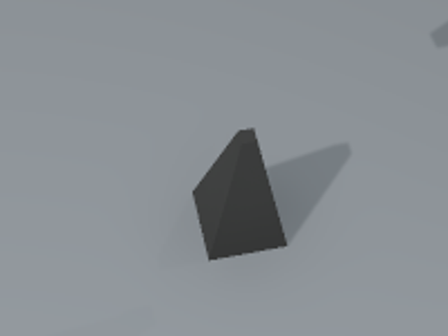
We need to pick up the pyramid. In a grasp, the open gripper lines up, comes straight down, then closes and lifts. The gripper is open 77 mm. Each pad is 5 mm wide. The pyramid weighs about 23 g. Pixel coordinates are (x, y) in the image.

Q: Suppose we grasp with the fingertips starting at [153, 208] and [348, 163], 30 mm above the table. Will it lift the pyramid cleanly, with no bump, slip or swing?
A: Yes.
